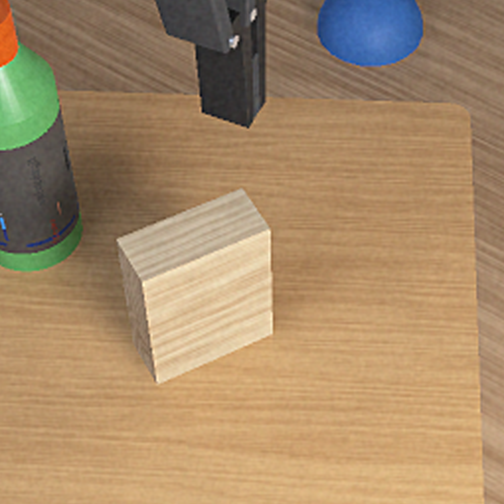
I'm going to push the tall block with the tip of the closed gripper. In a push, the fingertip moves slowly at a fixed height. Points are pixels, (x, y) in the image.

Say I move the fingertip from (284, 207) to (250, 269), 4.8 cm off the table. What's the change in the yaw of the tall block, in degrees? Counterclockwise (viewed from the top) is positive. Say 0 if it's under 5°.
-15
